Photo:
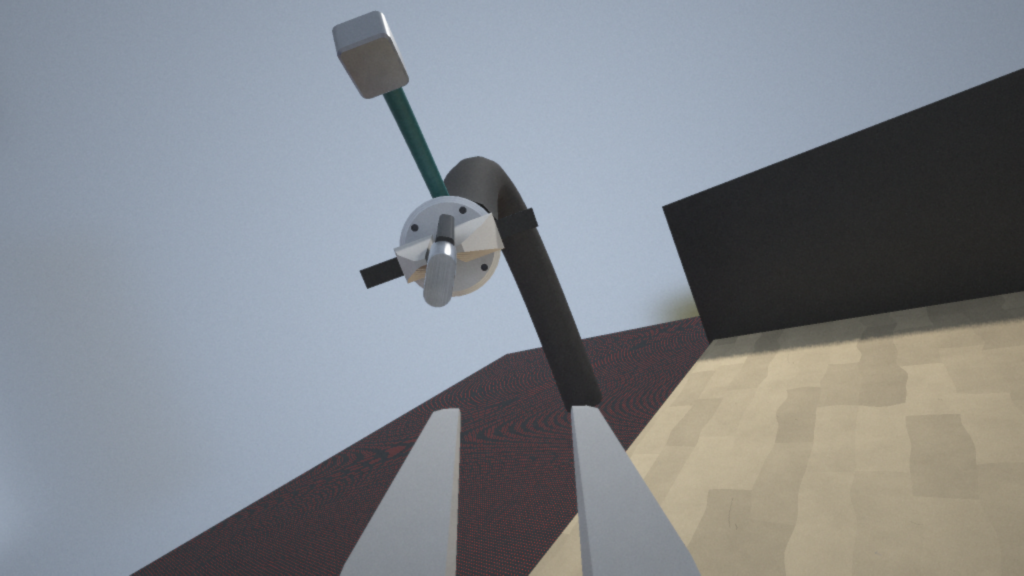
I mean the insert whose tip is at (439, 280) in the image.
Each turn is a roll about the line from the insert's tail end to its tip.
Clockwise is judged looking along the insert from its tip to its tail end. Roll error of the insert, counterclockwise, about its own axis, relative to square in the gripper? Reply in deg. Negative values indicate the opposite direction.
-31
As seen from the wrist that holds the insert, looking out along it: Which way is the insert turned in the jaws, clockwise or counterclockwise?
Counterclockwise
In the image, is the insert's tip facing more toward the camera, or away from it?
Toward
